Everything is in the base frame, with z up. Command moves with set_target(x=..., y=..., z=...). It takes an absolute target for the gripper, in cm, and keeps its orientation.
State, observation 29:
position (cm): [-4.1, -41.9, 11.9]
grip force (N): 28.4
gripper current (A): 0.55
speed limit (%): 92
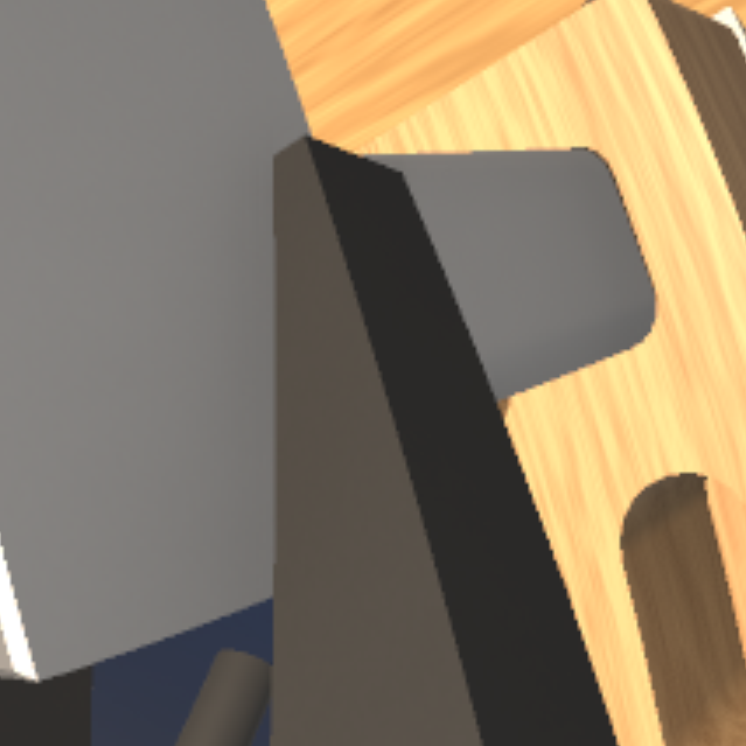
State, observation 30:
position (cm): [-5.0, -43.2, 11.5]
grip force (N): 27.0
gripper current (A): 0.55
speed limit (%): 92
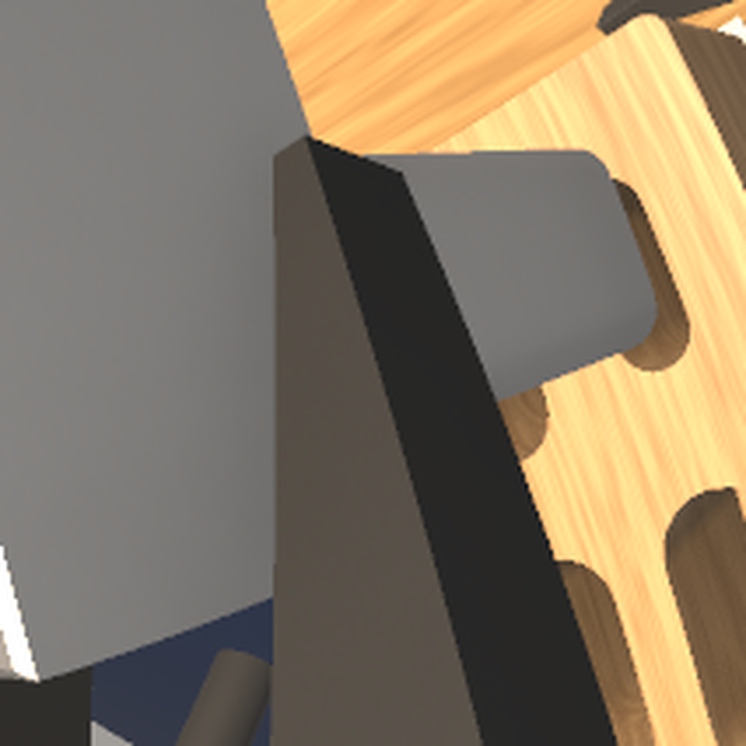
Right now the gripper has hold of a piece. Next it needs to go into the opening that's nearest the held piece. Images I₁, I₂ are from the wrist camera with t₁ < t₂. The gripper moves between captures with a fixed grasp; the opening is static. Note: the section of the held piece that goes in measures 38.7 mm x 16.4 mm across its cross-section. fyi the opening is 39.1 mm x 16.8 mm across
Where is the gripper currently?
[-5.0, -43.2, 11.5]
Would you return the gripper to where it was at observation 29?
set_target(x=-4.1, y=-41.9, z=11.9)
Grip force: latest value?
27.0 N
